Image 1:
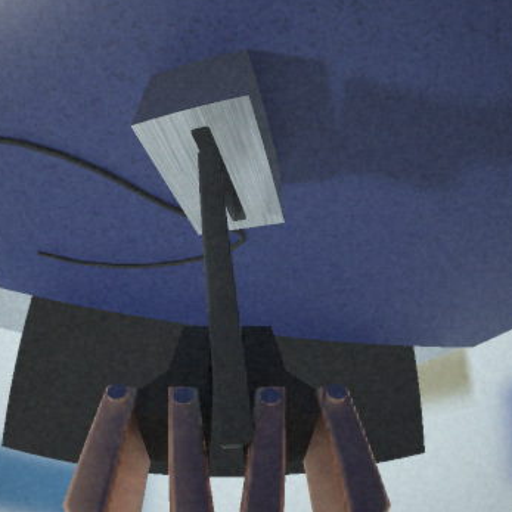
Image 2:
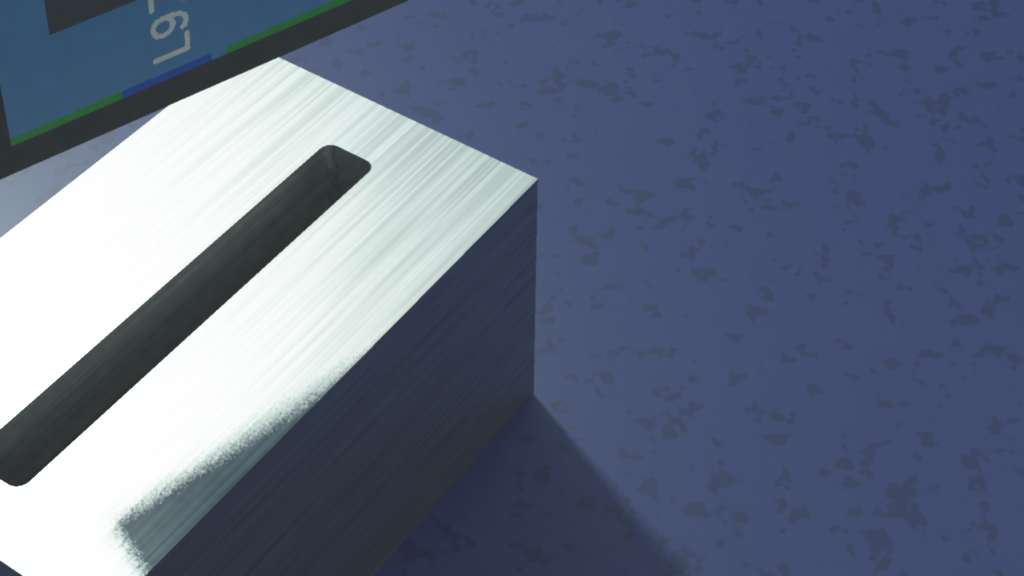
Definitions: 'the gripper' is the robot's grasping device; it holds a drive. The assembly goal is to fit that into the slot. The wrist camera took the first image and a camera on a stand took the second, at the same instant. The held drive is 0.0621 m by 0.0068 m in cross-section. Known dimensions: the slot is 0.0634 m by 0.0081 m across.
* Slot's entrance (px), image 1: [222, 180]
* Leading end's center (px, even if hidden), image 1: [211, 212]
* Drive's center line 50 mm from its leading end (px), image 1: [222, 338]
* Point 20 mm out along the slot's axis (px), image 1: [220, 214]
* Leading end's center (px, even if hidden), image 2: [228, 60]
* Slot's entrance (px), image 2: [188, 299]
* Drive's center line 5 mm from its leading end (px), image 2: [227, 27]
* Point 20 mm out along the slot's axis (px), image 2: [163, 177]
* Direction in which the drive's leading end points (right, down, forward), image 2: [-0.11, 0.62, 0.78]
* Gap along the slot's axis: 28.7 mm
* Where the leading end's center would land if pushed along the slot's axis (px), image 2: [256, 241]
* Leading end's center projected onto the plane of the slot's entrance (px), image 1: [215, 161]
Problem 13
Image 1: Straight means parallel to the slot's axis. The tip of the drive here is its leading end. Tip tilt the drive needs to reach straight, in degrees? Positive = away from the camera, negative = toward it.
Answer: -2.4°
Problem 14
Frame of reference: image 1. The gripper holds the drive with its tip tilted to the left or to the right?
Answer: The tip is tilted to the left.
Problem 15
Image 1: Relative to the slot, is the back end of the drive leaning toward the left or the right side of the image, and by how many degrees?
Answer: Toward the right side, 7.1 degrees
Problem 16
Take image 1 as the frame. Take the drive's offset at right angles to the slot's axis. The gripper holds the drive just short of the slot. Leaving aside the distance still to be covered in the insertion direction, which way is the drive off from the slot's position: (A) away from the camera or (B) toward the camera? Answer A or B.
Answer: B
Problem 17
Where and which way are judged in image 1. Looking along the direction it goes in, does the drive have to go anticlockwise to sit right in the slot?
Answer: Yes
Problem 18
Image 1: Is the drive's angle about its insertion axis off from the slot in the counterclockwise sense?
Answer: No.
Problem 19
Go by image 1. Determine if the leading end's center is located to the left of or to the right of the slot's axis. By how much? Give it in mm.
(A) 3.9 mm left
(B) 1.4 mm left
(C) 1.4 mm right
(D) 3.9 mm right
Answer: A
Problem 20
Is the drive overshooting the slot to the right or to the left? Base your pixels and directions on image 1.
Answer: left
